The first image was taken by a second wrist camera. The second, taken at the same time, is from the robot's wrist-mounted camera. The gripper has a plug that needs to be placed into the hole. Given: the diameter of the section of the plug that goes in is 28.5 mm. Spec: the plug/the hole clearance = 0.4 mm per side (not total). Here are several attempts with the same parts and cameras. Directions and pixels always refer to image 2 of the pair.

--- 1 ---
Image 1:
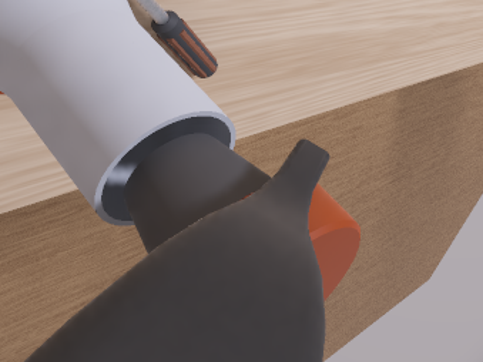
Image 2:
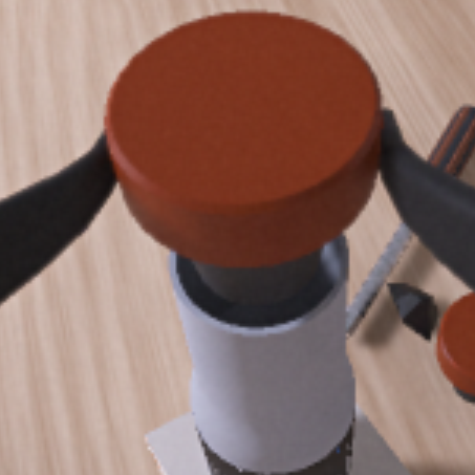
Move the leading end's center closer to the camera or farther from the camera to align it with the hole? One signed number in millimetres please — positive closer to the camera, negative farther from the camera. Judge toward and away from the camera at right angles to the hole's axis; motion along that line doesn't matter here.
-0.1
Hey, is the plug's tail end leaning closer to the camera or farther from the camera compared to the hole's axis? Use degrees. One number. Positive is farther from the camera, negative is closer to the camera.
0.0

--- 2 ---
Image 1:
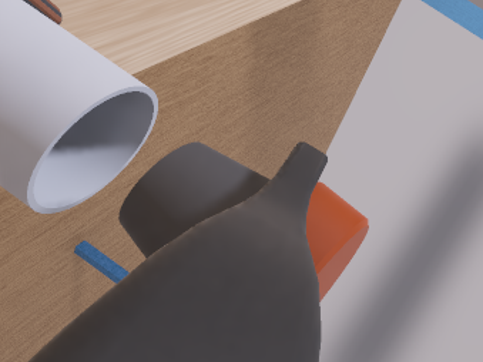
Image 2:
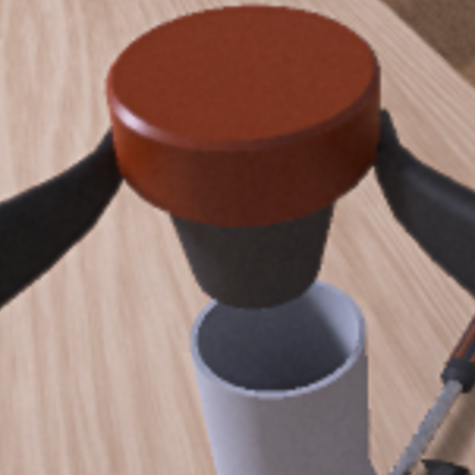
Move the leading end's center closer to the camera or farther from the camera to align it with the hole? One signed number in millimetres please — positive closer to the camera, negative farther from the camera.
0.4
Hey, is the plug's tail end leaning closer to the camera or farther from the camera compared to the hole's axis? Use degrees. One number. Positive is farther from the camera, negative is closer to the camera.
-3.8

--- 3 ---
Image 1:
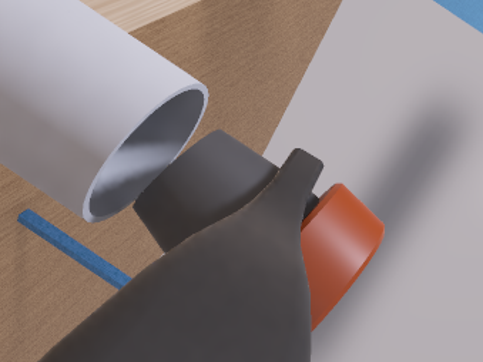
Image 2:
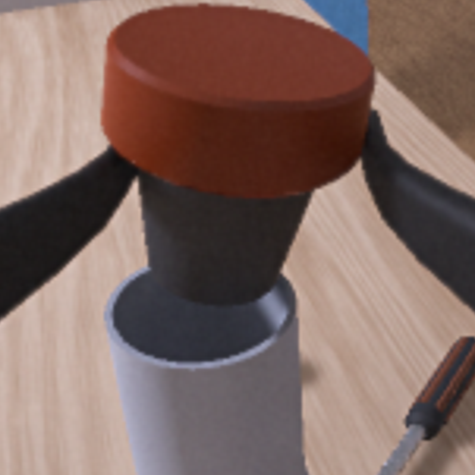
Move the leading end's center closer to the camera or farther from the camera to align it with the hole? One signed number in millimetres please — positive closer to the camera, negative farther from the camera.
3.9

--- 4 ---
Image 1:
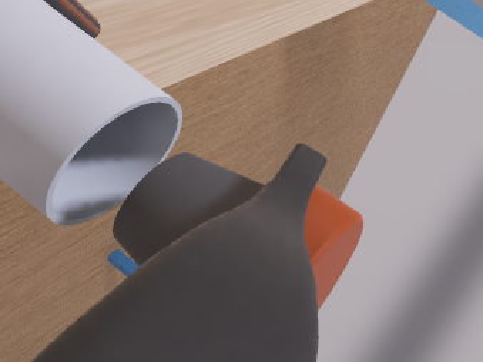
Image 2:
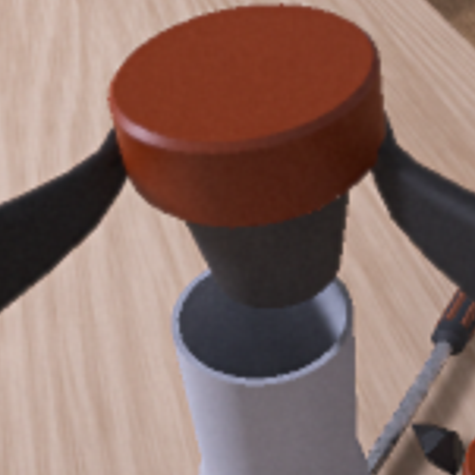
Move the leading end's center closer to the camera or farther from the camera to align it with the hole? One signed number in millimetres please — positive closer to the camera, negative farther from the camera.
2.5
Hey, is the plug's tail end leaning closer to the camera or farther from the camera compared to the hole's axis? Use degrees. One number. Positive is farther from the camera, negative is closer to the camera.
0.3

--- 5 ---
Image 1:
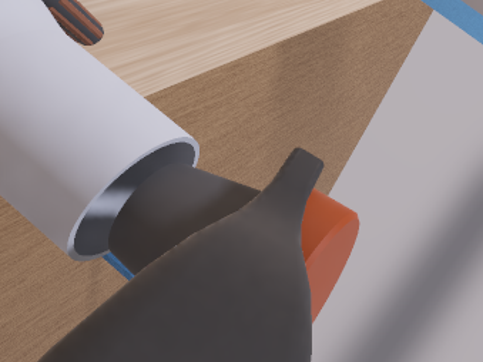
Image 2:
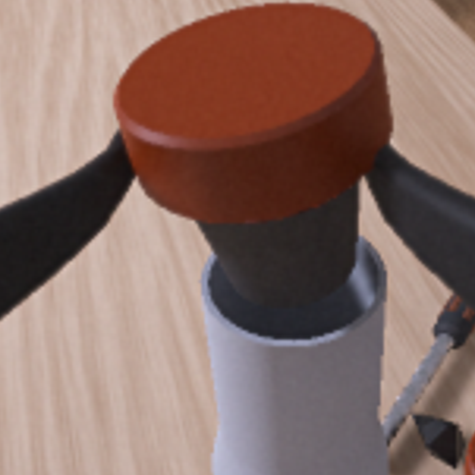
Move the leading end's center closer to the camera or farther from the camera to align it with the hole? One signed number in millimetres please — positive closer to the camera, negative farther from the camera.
0.0
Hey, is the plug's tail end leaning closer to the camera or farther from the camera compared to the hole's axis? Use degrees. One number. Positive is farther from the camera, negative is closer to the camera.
1.2
